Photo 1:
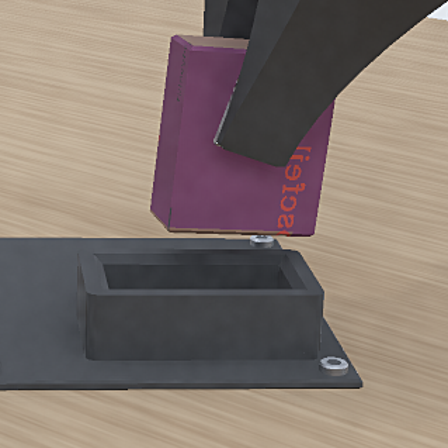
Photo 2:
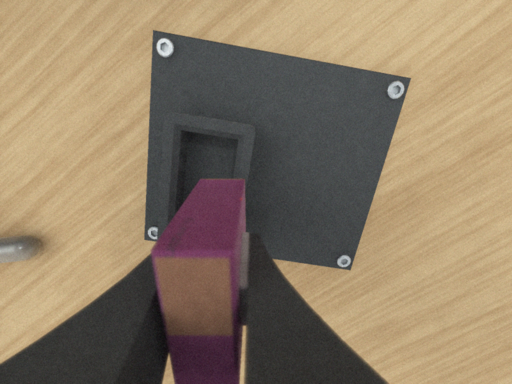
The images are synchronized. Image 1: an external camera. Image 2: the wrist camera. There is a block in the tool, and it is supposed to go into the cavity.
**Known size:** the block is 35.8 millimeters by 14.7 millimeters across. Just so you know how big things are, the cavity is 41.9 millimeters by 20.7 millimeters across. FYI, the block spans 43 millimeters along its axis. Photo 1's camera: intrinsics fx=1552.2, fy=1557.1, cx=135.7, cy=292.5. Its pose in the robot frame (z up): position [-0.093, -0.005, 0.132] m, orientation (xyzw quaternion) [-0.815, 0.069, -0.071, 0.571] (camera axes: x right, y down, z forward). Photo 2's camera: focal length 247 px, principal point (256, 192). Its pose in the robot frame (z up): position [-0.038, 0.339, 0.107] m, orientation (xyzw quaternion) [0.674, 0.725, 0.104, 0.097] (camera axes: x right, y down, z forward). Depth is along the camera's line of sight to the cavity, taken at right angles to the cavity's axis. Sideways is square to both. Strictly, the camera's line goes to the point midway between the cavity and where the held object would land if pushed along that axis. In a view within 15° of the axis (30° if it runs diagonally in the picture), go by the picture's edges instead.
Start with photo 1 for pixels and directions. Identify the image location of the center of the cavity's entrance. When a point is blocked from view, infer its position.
(197, 271)
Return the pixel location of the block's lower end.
(231, 226)
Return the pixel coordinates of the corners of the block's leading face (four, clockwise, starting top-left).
(154, 216), (289, 220), (308, 237), (169, 232)
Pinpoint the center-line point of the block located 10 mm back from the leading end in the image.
(236, 185)
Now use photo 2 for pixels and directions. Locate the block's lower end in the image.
(225, 225)
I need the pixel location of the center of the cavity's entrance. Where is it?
(202, 191)
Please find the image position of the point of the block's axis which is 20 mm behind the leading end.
(217, 259)
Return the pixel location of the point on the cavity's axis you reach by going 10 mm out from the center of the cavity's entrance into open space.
(196, 199)
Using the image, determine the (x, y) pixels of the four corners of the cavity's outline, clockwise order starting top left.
(179, 130), (238, 140), (223, 244), (171, 237)
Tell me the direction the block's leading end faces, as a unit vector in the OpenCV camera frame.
[0.00, -0.36, 0.93]
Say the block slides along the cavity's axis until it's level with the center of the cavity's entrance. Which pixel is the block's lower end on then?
(227, 217)
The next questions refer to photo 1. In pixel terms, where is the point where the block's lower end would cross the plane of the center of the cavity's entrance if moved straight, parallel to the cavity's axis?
(229, 256)
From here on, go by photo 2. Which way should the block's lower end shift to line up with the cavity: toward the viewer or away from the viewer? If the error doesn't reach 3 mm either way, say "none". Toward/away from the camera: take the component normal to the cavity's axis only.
Toward
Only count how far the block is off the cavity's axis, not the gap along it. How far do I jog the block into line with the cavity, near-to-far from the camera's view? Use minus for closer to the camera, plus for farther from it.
-6 mm
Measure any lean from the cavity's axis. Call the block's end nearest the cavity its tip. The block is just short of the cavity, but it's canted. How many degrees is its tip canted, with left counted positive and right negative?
+2°
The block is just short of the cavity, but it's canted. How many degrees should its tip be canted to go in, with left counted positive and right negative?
-2°
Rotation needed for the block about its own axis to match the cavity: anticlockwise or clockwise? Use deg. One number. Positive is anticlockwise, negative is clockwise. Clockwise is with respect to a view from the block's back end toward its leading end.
-9
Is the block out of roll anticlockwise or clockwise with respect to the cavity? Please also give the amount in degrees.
Anticlockwise, 9°
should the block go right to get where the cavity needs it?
no
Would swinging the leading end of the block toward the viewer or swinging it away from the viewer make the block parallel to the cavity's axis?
Away
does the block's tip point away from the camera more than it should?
no
